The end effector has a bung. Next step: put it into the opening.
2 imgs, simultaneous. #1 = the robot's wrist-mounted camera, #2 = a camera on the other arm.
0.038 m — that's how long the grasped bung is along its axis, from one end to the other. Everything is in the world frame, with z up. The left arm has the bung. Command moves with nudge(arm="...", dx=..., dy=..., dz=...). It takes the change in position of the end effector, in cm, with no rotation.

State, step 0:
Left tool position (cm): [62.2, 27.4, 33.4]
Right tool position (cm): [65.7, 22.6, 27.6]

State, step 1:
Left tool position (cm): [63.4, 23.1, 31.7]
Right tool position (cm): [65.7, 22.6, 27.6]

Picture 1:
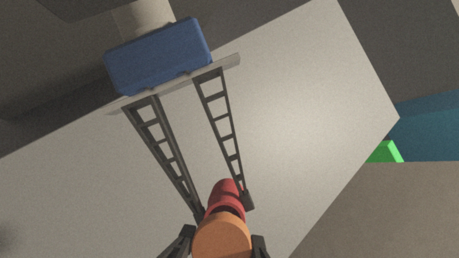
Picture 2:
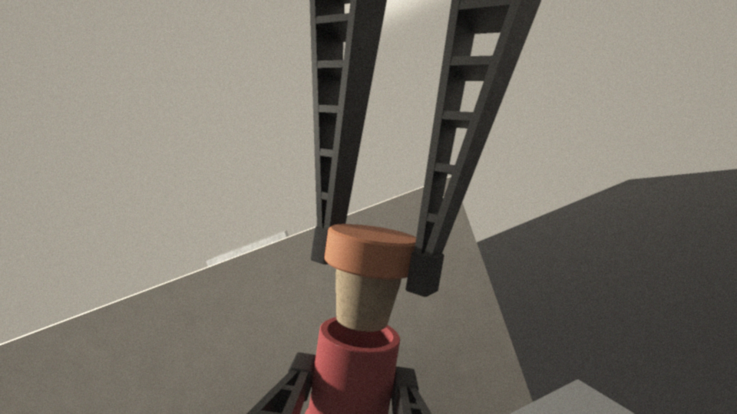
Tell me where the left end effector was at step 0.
[62.2, 27.4, 33.4]
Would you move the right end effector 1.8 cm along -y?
nudge(arm="right", dx=0.0, dy=-1.8, dz=0.0)
